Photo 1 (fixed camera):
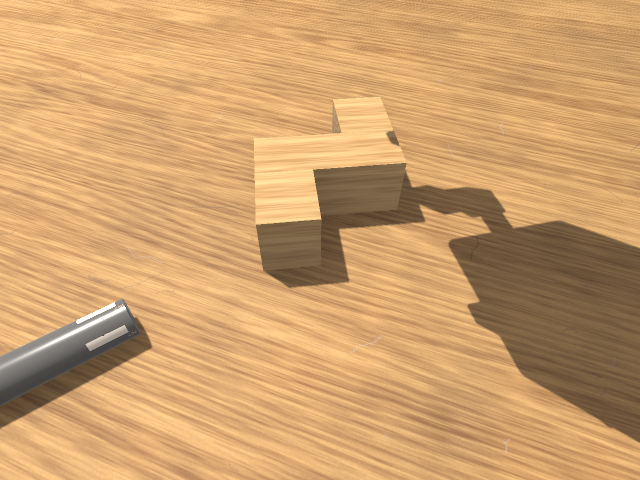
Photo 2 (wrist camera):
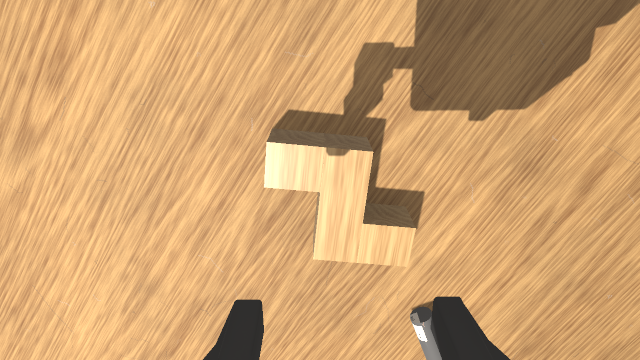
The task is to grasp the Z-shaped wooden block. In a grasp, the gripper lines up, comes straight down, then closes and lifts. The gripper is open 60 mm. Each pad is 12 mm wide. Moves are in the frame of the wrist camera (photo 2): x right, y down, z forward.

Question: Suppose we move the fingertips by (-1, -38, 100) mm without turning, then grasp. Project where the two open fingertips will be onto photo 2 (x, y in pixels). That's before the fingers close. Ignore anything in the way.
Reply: (285, 197) and (385, 195)

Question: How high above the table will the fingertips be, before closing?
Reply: 22 mm

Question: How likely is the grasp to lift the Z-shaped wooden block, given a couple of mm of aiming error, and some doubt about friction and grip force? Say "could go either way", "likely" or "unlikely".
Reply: could go either way

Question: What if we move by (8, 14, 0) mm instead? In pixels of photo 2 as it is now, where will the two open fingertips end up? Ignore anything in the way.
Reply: (284, 355) and (452, 352)

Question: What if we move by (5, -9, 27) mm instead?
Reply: (283, 274) and (425, 272)

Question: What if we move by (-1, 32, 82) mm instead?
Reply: (281, 324) and (390, 322)

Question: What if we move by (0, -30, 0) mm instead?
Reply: (263, 230) and (431, 228)

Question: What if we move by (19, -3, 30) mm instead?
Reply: (317, 286) and (457, 284)

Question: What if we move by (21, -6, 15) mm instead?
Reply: (323, 287) and (475, 285)
